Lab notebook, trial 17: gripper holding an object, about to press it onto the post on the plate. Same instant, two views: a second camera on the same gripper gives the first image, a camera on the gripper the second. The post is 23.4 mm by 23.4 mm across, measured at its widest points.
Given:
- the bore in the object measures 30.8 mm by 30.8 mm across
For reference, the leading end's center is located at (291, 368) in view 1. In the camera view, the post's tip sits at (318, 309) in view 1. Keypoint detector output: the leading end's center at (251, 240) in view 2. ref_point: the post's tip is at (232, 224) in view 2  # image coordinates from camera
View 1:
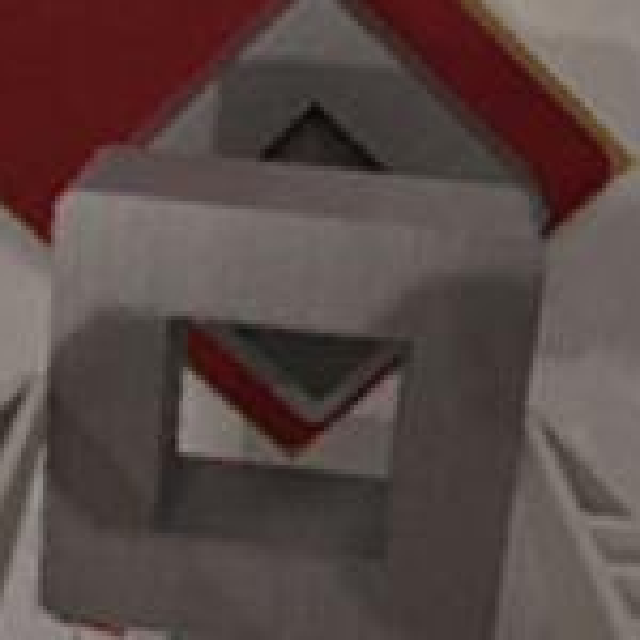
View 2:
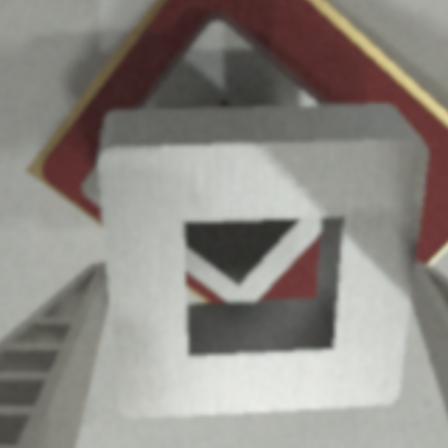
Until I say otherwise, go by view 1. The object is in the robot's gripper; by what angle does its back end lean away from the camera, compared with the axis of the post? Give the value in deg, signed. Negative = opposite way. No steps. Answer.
-4.4

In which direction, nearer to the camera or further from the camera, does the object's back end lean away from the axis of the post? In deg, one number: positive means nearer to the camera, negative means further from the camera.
+4.4

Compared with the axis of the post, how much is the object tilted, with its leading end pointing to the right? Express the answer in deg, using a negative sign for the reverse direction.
+3.9

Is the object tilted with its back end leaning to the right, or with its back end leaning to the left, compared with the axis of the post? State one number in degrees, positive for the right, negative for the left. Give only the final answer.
-3.9
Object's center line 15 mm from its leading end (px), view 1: (283, 415)
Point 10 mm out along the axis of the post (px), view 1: (319, 339)
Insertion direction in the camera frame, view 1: [0.03, -0.32, 0.95]
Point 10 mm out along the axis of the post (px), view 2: (233, 240)
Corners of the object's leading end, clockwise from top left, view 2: (102, 110), (399, 103), (374, 348), (121, 361)
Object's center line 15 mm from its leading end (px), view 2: (259, 272)
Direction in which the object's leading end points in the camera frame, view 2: [-0.09, -0.49, 0.87]
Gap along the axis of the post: 0.0154 m
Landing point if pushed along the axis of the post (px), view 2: (249, 216)
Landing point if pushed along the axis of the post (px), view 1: (291, 319)
